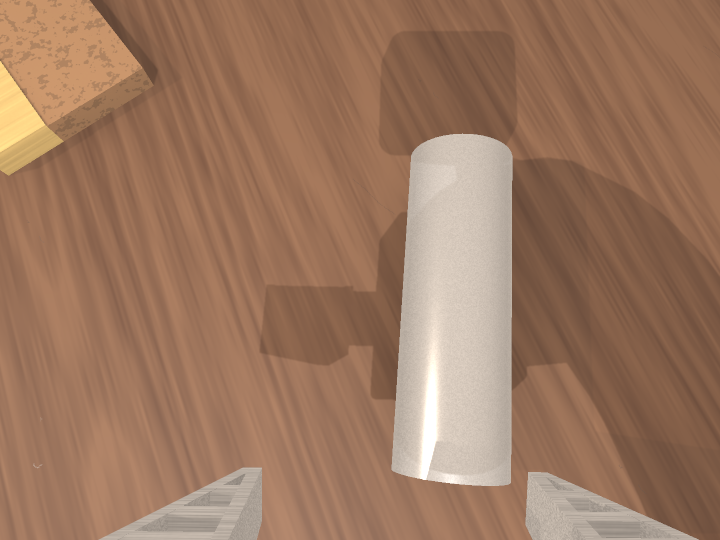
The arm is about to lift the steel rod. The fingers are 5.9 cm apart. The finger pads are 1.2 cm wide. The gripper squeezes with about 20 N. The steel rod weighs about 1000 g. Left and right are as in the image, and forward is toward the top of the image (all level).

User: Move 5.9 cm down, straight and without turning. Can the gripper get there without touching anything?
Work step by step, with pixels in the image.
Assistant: Path of the gripper's tip: (394, 496) to (380, 463)
Height above the table: 7.2 cm to 1.3 cm
After 3.5 cm, a finger hits the steel rod at (485, 485).
Answer: No.
